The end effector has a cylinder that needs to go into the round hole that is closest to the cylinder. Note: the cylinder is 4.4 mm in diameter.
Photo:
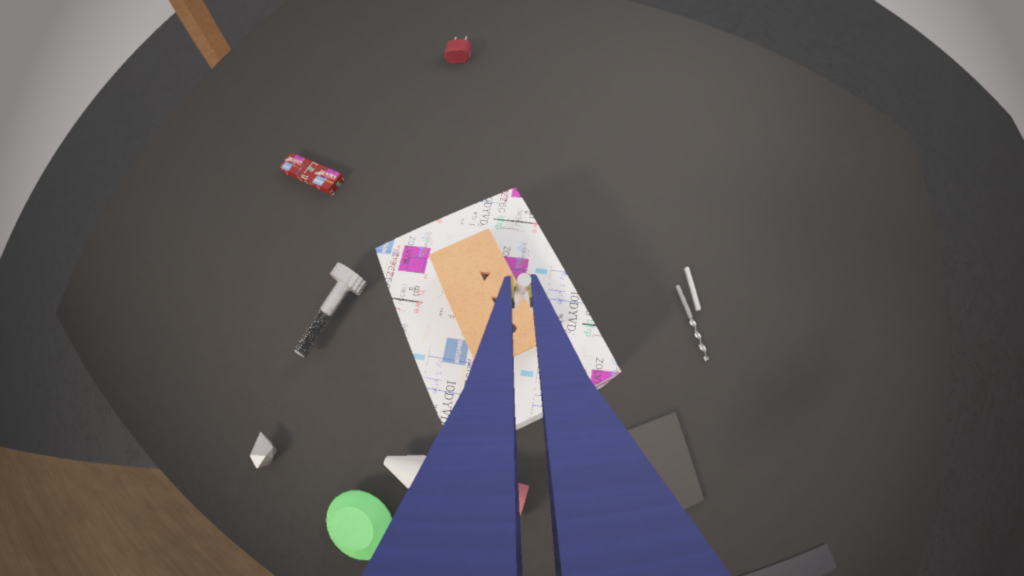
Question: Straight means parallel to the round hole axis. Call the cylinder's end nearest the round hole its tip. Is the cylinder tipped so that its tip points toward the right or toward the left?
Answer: Its tip points toward the left.
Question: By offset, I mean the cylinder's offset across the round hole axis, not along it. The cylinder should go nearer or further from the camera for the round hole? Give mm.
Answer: Further, 3.3 mm.
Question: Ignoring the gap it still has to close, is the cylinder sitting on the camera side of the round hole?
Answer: Yes
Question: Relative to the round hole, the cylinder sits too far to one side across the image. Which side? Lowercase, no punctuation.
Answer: right
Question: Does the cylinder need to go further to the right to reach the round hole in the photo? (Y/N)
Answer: N
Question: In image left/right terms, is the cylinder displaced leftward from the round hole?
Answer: No
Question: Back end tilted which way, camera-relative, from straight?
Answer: Toward the camera.
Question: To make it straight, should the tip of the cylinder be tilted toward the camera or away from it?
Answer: The tip should be tilted 9° toward the camera.
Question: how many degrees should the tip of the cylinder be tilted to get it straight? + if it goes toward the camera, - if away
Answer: +9°
